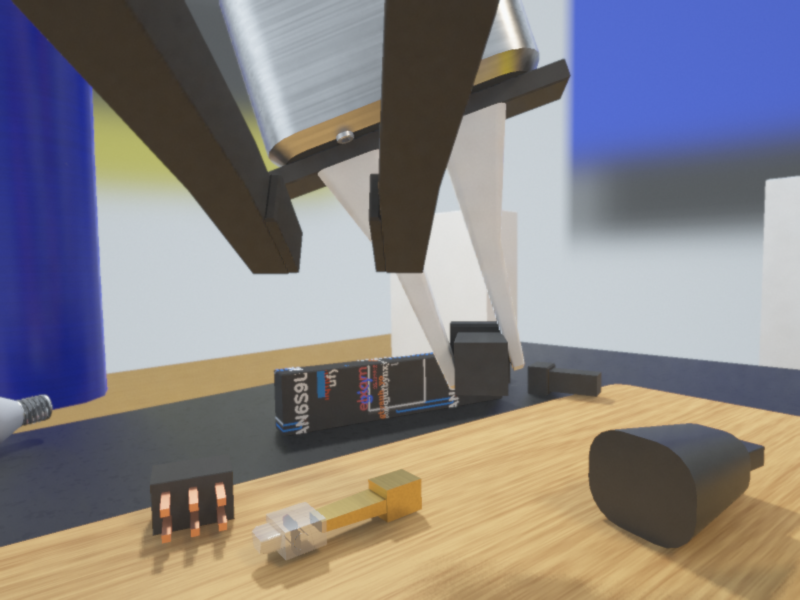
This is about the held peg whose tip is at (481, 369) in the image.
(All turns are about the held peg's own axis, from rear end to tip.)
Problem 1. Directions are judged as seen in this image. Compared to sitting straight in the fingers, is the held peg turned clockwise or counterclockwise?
clockwise

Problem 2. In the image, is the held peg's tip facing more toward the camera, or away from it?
toward

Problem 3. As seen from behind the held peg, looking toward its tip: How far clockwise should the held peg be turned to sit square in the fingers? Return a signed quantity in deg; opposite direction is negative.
+18
